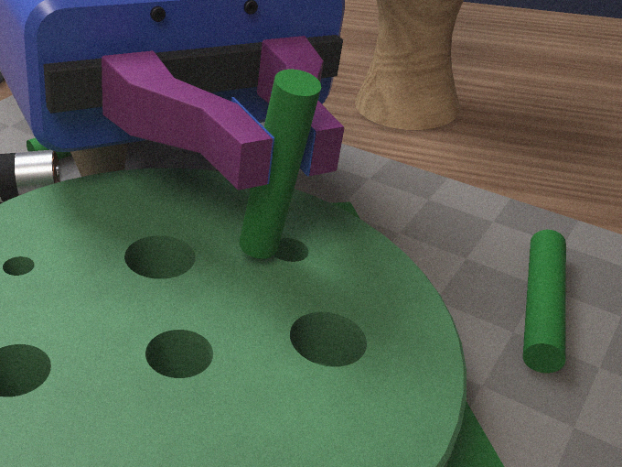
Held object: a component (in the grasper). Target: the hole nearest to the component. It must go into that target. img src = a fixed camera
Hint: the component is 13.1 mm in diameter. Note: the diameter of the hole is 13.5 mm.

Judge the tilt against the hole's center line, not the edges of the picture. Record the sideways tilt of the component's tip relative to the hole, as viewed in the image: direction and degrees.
Left, 5°
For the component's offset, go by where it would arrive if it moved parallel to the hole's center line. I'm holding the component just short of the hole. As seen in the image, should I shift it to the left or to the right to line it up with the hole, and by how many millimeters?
To the right, 10.5 mm
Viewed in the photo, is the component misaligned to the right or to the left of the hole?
Left
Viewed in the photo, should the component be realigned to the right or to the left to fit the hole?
Right
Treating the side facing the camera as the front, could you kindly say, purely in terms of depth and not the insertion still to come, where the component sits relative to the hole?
In front of it
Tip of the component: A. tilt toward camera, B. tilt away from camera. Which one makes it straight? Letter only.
A
